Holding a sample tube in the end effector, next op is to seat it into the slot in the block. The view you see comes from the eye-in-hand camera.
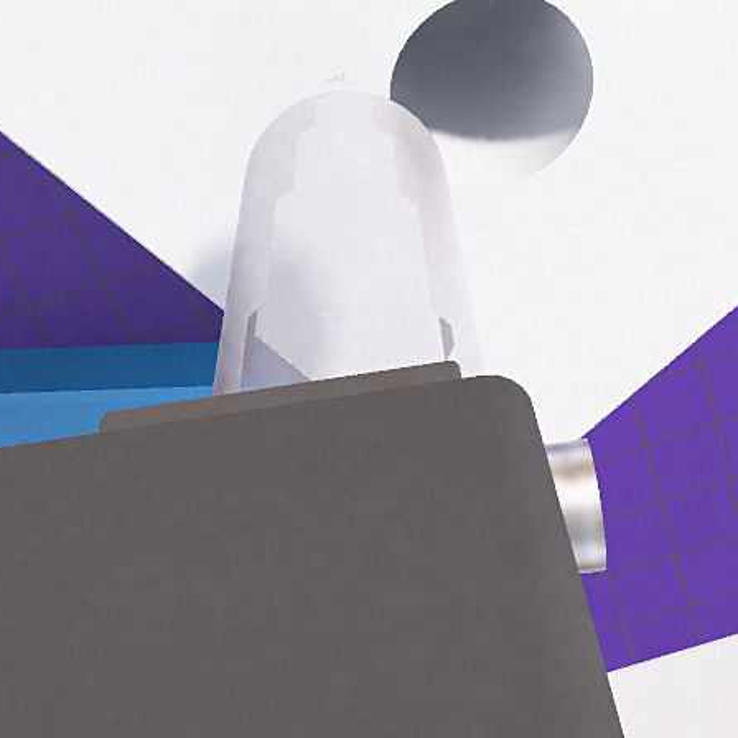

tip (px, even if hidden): (345, 188)
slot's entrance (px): (491, 91)
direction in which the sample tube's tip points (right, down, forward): [0.03, -0.47, 0.88]
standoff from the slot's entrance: 17.5 mm
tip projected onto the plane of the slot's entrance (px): (333, 130)

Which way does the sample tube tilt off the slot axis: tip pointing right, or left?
right

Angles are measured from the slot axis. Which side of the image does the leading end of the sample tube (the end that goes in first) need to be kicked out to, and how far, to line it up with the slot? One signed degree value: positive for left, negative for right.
2°

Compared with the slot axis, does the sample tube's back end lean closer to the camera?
yes

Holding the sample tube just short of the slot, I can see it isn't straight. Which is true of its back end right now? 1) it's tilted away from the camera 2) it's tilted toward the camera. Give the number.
2
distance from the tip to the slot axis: 20.2 mm
